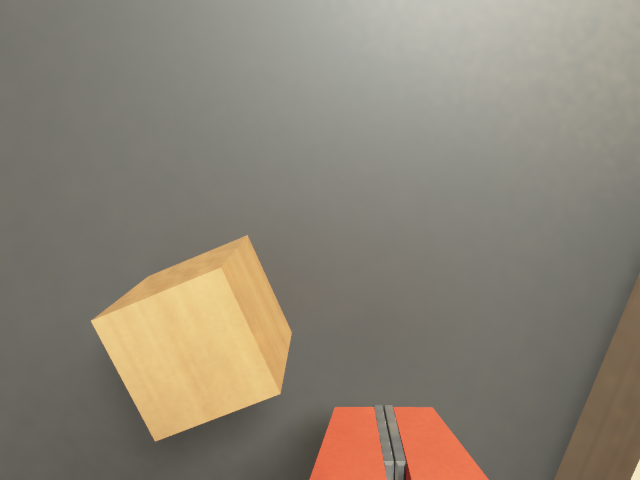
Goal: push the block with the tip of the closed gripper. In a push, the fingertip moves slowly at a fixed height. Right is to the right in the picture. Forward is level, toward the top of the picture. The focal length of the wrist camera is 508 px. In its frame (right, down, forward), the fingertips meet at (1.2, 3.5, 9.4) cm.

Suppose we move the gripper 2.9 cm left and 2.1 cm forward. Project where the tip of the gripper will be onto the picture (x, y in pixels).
(222, 317)

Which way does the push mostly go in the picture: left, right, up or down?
left

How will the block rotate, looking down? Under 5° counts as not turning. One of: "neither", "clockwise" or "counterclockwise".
counterclockwise
